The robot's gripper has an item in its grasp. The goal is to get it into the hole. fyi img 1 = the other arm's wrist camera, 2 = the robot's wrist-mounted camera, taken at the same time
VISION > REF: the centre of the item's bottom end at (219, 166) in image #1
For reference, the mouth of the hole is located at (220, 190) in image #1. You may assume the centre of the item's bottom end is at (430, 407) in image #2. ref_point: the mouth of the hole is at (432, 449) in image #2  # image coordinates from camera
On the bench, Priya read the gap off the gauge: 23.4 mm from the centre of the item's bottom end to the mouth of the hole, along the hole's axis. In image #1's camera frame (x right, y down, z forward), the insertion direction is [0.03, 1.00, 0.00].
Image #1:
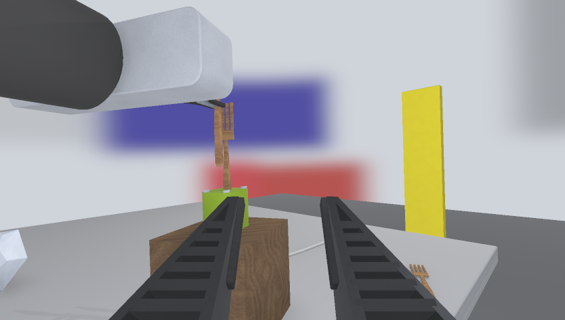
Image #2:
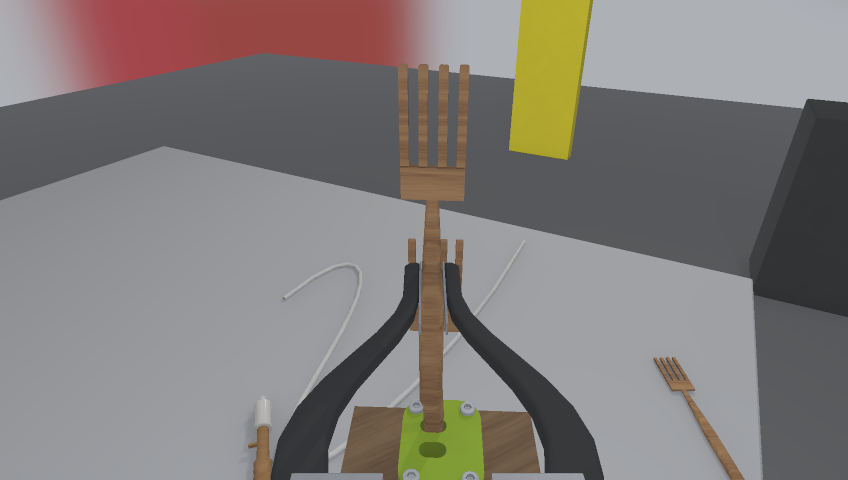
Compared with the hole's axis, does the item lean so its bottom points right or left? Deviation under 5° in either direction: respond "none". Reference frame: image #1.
none
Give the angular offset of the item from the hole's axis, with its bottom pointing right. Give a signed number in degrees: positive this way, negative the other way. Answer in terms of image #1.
0
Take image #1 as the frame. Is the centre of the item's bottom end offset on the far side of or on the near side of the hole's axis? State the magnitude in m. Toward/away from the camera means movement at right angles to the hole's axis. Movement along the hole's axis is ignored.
far side, 0.001 m
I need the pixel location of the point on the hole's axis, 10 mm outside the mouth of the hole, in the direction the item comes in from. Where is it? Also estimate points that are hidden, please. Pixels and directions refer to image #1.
(220, 180)
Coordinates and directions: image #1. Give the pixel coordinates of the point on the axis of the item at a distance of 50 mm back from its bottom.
(217, 116)
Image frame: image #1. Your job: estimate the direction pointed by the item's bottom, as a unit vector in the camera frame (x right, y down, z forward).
[0.03, 1.00, 0.00]
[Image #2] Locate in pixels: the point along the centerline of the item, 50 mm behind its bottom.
(431, 298)
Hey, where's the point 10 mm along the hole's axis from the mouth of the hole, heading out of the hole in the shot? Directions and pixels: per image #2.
(432, 432)
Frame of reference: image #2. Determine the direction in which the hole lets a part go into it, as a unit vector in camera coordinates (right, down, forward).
[0.00, 0.87, 0.48]
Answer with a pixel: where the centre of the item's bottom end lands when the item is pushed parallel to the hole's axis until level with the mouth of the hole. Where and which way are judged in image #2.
(430, 449)
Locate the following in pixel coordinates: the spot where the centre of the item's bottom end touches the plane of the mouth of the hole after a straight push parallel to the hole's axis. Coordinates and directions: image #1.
(220, 190)
